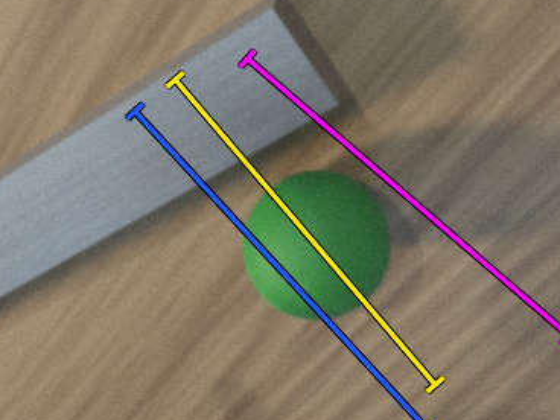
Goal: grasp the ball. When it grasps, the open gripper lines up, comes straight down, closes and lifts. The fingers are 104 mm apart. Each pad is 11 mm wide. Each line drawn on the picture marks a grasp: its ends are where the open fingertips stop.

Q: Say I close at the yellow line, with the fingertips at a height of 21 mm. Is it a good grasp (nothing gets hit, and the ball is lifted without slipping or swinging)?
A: Yes.
